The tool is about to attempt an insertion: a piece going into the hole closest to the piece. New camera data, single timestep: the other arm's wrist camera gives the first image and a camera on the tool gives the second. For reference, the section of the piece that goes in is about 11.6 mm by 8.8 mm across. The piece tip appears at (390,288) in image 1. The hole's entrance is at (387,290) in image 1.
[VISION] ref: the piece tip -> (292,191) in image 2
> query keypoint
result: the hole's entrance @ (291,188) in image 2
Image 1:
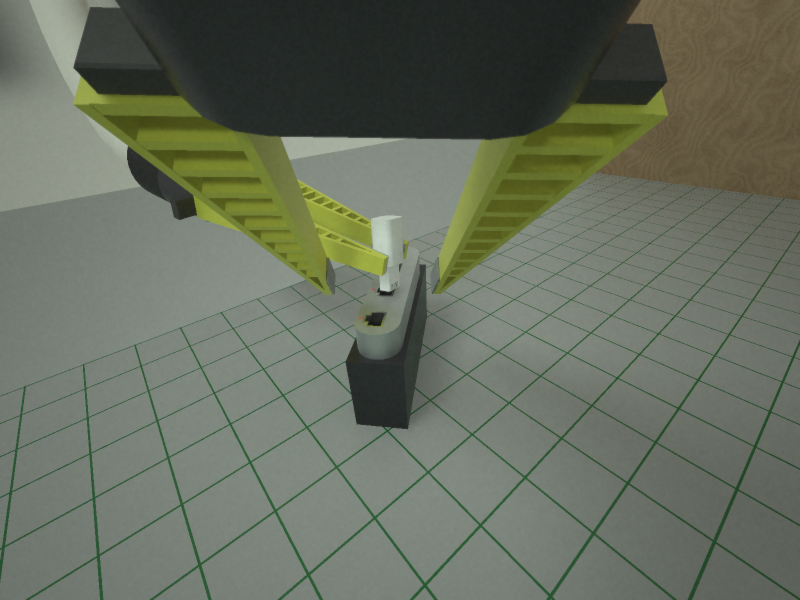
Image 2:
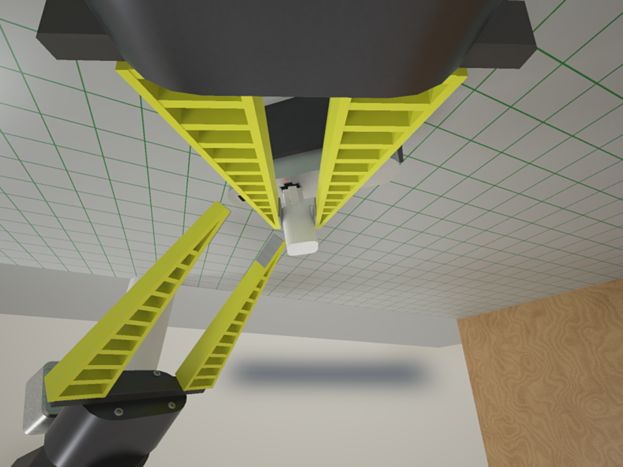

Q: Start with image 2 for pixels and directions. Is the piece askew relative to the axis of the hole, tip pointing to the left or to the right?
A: left
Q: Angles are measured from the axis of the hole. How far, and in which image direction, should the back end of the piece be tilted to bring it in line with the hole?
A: 10° to the left
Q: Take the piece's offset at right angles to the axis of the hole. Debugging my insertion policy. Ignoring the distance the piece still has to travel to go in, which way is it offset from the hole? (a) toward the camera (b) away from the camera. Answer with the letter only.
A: b
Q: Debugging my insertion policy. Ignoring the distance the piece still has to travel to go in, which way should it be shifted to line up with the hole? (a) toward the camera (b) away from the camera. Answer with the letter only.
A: a
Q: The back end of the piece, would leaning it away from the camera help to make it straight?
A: Yes
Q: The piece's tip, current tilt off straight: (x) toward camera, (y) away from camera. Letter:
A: y
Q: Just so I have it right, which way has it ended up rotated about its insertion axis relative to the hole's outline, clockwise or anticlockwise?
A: Clockwise
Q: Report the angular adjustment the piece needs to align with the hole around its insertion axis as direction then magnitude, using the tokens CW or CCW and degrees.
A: CCW 21
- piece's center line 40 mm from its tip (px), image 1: (386,220)
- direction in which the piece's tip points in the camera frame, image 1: [0.04, 0.94, 0.35]
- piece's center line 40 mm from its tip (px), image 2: (302,246)
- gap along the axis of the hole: 1 mm
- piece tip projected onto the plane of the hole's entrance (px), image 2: (292,190)
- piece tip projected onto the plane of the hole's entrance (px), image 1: (390,290)
